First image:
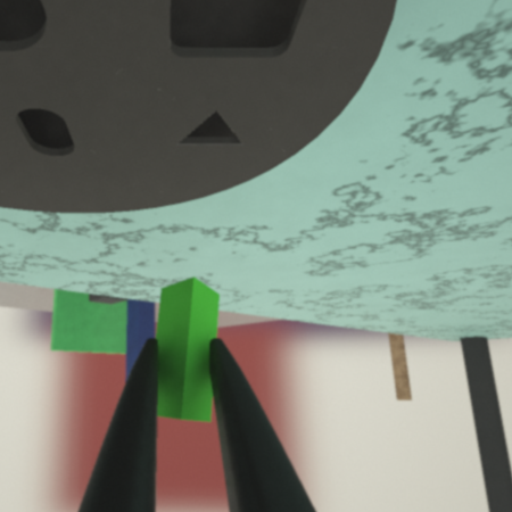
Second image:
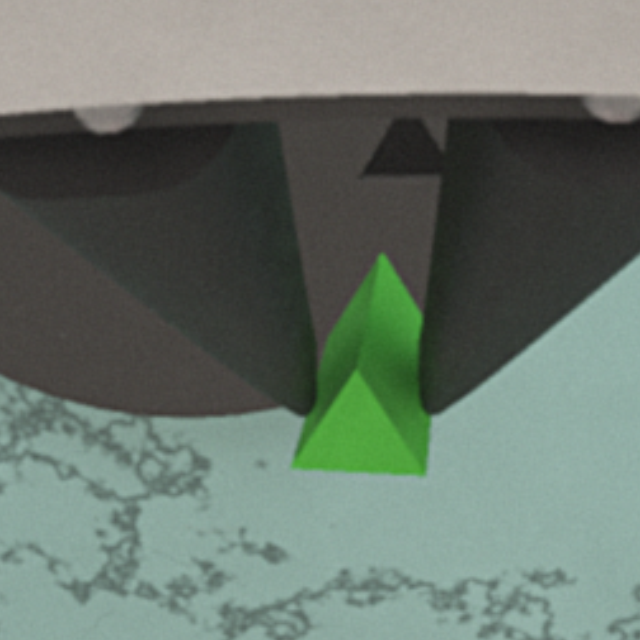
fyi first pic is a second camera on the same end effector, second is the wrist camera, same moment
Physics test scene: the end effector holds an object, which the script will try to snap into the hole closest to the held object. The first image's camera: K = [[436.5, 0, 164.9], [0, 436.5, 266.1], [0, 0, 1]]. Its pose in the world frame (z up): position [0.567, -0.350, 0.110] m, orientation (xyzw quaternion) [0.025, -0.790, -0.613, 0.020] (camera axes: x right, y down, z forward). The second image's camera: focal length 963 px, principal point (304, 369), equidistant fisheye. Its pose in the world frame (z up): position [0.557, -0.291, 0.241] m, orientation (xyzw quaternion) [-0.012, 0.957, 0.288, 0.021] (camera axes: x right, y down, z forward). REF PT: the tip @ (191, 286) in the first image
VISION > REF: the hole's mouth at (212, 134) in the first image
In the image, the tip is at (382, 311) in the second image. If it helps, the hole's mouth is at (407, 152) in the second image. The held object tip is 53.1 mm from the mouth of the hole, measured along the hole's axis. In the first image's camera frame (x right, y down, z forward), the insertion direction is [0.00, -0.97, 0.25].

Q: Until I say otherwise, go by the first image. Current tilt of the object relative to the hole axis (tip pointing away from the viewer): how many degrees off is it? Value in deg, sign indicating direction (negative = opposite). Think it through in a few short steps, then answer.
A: If it were straight, the object would be seen about 78° from end-on
It's seen about 74° from end-on
Its rear end leans 78 - 74 = 4° toward the viewer, so its tip points away from the viewer
Final answer: 4

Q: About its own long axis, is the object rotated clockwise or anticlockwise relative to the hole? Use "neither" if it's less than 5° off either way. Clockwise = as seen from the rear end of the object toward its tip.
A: neither

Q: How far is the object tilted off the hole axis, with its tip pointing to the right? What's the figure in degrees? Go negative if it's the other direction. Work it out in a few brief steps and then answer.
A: Tip at (191, 286)
30 mm back along its center line: (183, 371)
If it were straight, that would be at (192, 372)
The difference has a component of 8.9 px to the left
At about 2.95 px/mm, that's 8.9 / 2.95 = 3.0 mm
Its rear end leans asin(3.0 / 30) = 6° that way, so its tip points to the right
Final answer: 6

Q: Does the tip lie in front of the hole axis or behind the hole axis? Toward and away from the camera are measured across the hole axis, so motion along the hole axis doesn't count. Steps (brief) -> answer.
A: The first image: tip at (191, 286), hole at (212, 134)
The second image: tip at (382, 311), hole at (407, 152)
Let g be the gap along the axis, d the offset away from the first image's camera, and s the offset to the right in the first image
s ≈ -8.6 mm
In the first image it looks 51.7 mm out along the axis: 0.86 g + 0.52 d + 0.02 s = 51.7
In the second image it looks 30.1 mm out along the axis: 0.35 g + 0.93 d + 0.03 s = 30.1
Solving: g = 52.5 mm, d = 12.9 mm
Final answer: Behind

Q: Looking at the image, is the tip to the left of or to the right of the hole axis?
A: Left

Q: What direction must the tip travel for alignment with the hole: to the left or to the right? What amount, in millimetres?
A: Right, 8.6 mm
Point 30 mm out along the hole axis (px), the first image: (214, 212)
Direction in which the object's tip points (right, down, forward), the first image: [0.11, -0.95, 0.31]
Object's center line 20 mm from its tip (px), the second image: (372, 361)
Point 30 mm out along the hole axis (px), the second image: (414, 202)
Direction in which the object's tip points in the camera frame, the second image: [0.16, -0.50, 0.85]
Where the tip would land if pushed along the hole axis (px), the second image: (377, 203)
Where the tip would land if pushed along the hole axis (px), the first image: (189, 153)

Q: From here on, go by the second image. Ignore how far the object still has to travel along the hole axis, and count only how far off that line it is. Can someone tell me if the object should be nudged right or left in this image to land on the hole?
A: It should be nudged right.

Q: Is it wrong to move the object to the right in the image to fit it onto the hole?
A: No

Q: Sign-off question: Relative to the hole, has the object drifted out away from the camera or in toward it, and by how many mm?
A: Out away from the camera, 12.5 mm

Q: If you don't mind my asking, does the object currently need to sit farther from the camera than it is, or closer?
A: closer
